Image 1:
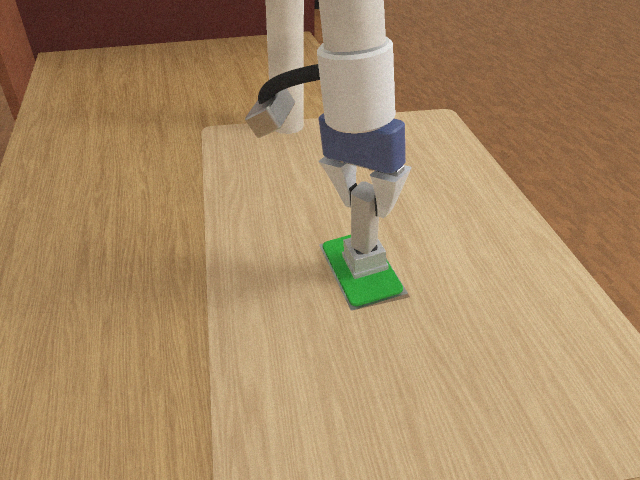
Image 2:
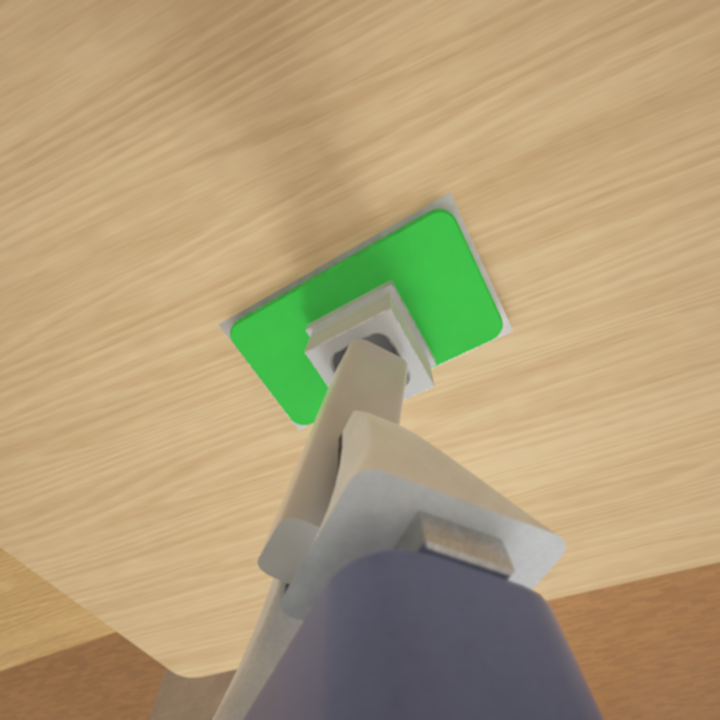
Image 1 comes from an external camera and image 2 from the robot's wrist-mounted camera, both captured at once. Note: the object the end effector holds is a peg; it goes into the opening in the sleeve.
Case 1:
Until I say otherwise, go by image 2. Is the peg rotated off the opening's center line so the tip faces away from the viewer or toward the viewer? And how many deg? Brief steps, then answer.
If it were straight, the peg would be seen about 28° from end-on
It's seen about 33° from end-on
Its rear end leans 33 - 28 = 5° away from the viewer, so its tip points toward the viewer
Final answer: 5° toward
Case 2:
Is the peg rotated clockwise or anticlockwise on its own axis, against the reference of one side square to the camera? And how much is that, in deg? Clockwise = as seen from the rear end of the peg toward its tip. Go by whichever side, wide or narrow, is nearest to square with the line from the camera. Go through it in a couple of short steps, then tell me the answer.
Across its tip, its midline runs from (342, 358) to (397, 386)
Square to the camera, that would run from (340, 364) to (400, 381)
So it's rolled about 12° clockwise
Final answer: 12° clockwise
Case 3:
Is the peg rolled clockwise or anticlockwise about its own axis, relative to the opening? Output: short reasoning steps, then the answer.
Across its tip, its midline runs from (342, 358) to (397, 386)
Matched to the opening, that would run from (354, 347) to (385, 396)
So it's rolled about 35° anticlockwise
Final answer: Anticlockwise
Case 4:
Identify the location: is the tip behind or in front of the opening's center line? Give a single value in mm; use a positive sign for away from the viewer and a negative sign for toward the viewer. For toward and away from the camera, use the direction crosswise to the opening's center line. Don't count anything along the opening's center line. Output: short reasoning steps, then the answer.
Image 2: tip at (370, 372), opening at (370, 369)
Image 1: tip at (364, 243), opening at (364, 245)
Let g be the gap along the axis, d the offset away from image 2's camera, and s the offset to the right in image 2
s ≈ -0.1 mm
In image 2 it looks 1.1 mm out along the axis: 0.47 g + 0.88 d = 1.1
In image 1 it looks 1.6 mm out along the axis: 0.74 g - 0.15 d + 0.66 s = 1.6
Solving: g = 2.3 mm, d = 0.0 mm
Final answer: 0.0
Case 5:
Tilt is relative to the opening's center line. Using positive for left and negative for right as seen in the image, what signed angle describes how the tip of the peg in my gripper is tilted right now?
-7°
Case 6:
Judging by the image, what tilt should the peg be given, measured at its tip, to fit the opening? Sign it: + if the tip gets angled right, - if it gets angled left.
-7°
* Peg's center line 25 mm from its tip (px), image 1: (364, 229)
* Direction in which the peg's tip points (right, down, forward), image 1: [0.04, 0.65, 0.76]
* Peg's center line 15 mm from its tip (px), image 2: (363, 394)
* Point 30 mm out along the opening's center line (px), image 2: (368, 412)
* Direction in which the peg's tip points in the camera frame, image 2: [0.17, -0.50, 0.85]
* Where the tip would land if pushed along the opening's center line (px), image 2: (370, 369)
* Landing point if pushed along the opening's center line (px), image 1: (364, 245)
